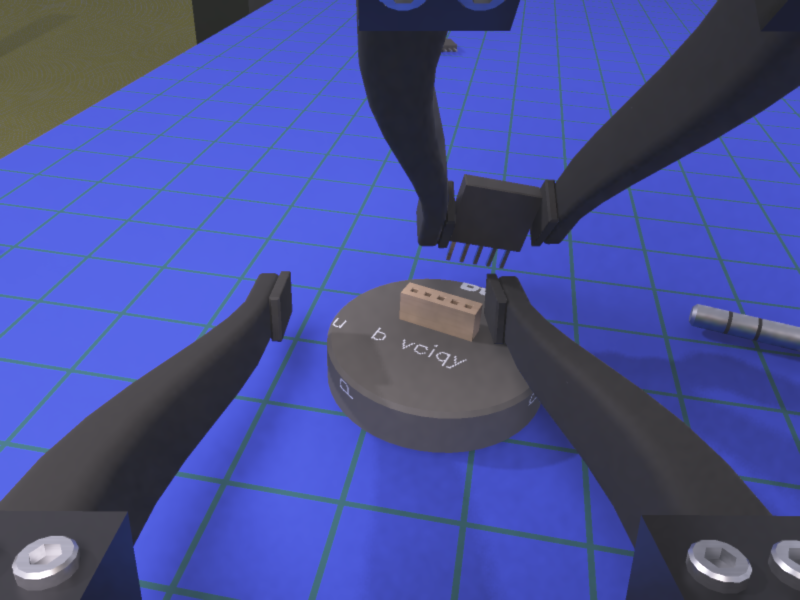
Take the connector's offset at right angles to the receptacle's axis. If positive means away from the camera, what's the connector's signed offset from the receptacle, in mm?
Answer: +12.5 mm
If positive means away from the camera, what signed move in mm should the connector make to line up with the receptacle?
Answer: -12.5 mm
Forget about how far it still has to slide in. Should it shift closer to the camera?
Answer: Yes
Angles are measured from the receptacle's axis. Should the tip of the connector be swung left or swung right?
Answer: It should be swung right.
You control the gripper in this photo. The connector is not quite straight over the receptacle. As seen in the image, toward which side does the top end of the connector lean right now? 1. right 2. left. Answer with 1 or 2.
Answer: 1
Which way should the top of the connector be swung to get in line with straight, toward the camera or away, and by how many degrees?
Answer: Away from the camera, 6°
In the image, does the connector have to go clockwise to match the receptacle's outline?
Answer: Yes.
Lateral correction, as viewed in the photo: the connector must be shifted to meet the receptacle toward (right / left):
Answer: Left
